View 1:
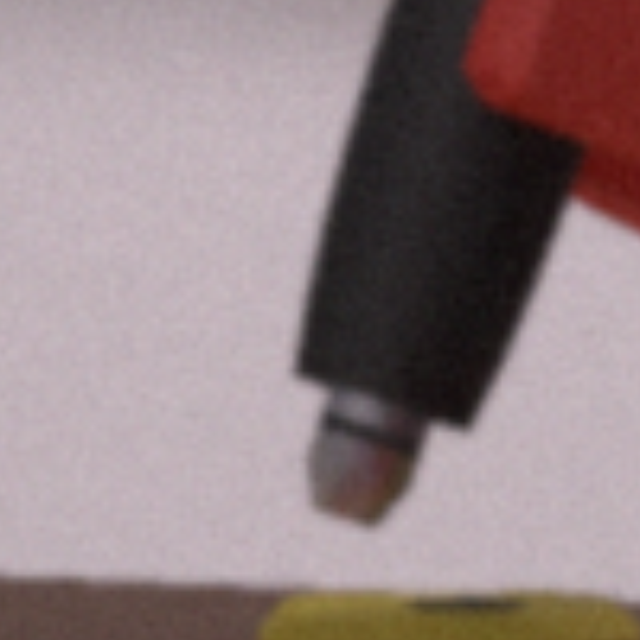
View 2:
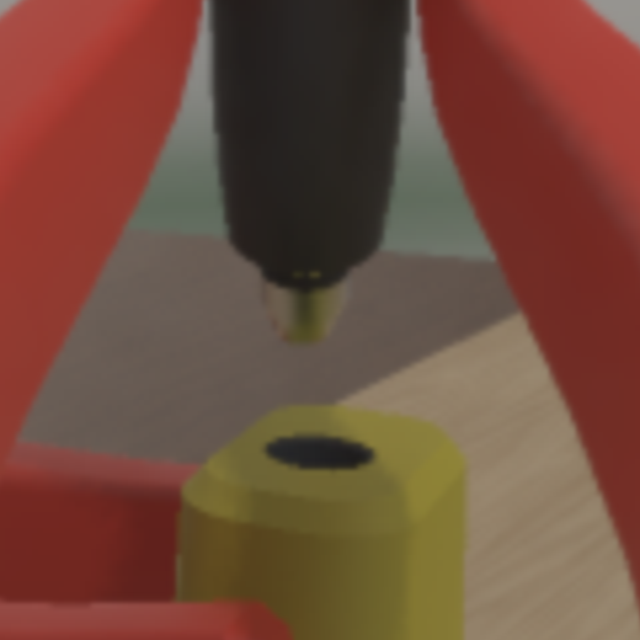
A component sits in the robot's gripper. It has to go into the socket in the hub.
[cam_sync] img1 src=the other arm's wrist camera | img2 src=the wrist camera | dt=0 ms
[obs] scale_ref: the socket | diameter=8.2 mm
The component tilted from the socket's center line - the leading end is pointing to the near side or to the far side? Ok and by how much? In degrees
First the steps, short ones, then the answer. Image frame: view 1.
If it were straight, the component would be seen about 85° from end-on
It's seen about 90° from end-on
Its tail end leans 90 - 85 = 5° to the far side, so its leading end points to the near side
=> 5° to the near side
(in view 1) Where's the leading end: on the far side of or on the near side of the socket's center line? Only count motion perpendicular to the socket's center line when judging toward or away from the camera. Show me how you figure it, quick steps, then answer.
View 1: leading end at (343, 520), socket at (467, 604)
View 2: leading end at (302, 329), socket at (319, 452)
Let g be the gap along the axis, d the offset away from view 1's camera, and s the offset to the right in view 1
s ≈ -8.9 mm
In view 1 it looks 5.8 mm out along the axis: 0.99 g + 0.12 d = 5.8
In view 2 it looks -1.9 mm across the axis (right is positive): 0.95 d - 0.31 s = -1.9
Solving: g = 6.5 mm, d = -4.9 mm
=> Near side
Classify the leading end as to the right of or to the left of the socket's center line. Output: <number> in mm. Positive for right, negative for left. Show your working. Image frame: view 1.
Leading end at (343, 520), socket at (467, 604)
Gap along the axis ≈ 6.5 mm
Pushed straight in, it lands at (342, 614)
Its miss has a component of 124.6 px left
Scale that way ≈ 13.95 px/mm
Offset = 124.6 / 13.95 = 8.9 mm
=> -8.9
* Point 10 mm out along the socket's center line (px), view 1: (466, 465)
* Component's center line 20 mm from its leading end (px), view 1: (429, 254)
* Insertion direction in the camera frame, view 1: [0.00, 0.99, -0.17]
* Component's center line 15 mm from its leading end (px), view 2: (306, 157)
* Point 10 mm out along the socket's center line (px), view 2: (325, 312)
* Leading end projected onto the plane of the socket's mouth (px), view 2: (299, 414)
